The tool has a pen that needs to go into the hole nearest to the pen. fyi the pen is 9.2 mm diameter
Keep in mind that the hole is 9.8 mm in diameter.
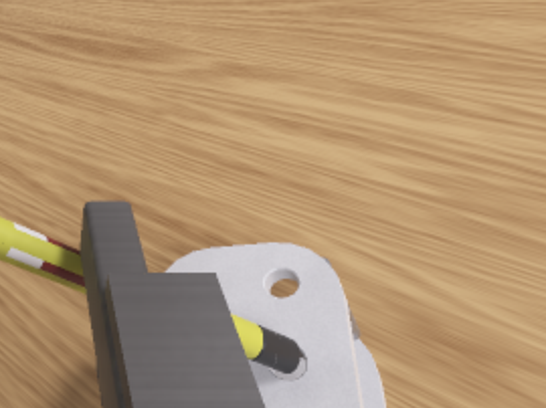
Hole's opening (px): (286, 361)
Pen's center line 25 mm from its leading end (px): (218, 327)
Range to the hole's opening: 21.8 cm
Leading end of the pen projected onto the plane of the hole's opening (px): (291, 360)
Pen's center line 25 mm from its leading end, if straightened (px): (261, 303)
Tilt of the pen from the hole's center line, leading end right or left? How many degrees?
31° right
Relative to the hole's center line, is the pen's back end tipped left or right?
Left
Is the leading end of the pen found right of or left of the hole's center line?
Right
